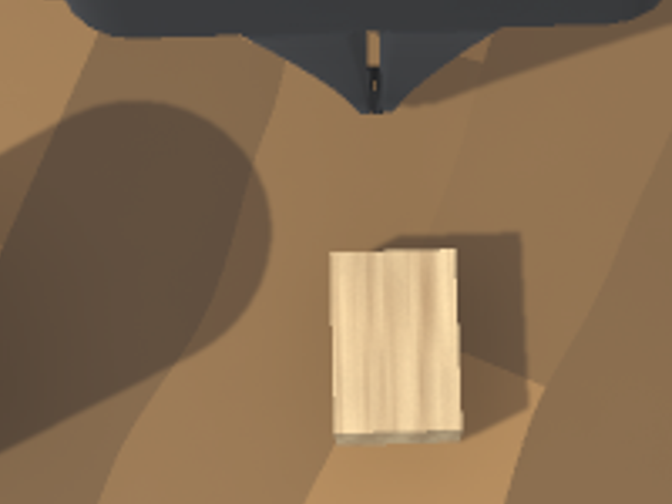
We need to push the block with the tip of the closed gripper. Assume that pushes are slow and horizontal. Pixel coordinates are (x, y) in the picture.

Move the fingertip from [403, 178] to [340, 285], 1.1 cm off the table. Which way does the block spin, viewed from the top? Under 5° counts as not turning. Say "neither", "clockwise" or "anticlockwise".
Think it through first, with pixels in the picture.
In the picture, it goes mostly down.
The center of mass is at [395, 347].
The push's line passes left of the center of mass.
Pushing down, left of the center of mass, turns it counterclockwise.
Answer: anticlockwise
